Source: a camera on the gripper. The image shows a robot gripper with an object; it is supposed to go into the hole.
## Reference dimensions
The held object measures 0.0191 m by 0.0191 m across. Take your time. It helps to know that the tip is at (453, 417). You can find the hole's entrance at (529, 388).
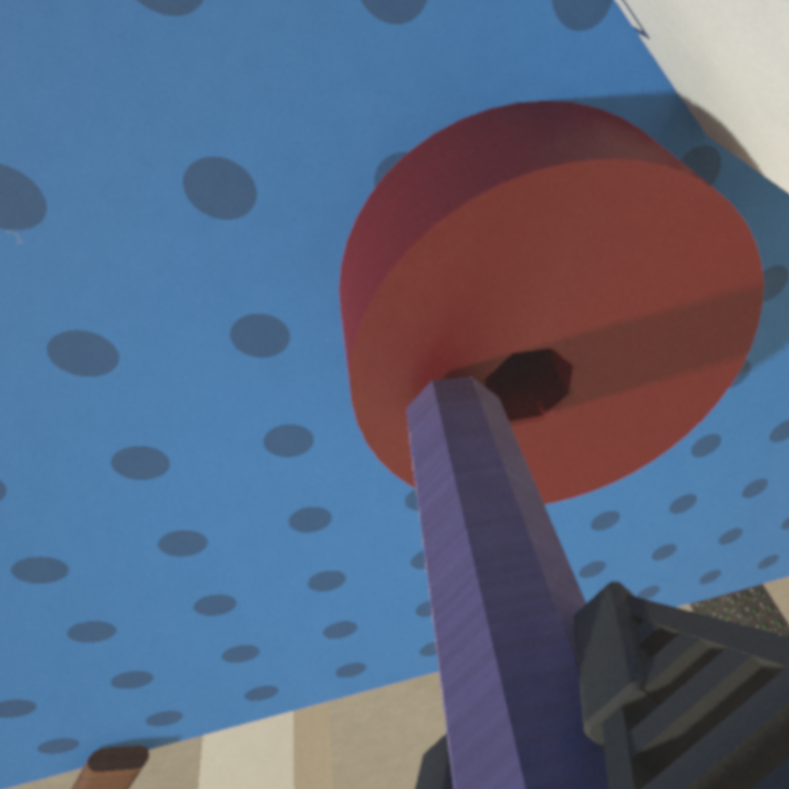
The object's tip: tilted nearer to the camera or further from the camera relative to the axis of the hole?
further
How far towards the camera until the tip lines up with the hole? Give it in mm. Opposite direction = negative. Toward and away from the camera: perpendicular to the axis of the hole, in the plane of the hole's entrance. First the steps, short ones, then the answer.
Tip at (453, 417), hole at (529, 388)
Gap along the axis ≈ 3.9 mm
Pushed straight in, it lands at (450, 404)
Its miss has a component of 12.3 px nearer to the camera
Scale that way ≈ 3.25 px/mm
Offset = 12.3 / 3.25 = 3.8 mm
So: -3.8
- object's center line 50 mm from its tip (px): (499, 589)
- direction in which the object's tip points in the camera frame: [-0.25, -0.44, 0.86]
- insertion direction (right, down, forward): [-0.30, -0.65, 0.70]
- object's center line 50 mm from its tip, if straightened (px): (519, 639)
